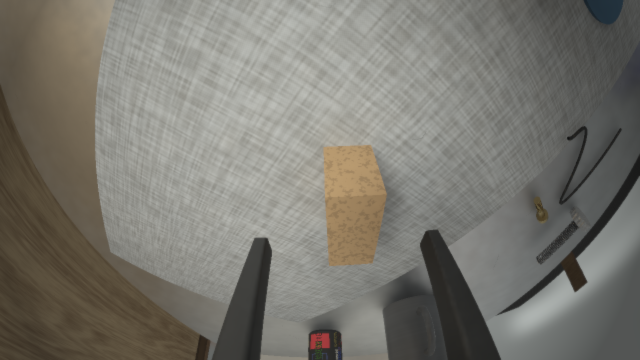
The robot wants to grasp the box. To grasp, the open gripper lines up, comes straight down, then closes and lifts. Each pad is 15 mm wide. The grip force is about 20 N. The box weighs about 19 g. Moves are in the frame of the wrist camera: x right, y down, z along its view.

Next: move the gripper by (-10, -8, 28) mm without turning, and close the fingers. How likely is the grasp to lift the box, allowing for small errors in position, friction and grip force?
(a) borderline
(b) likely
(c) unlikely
b
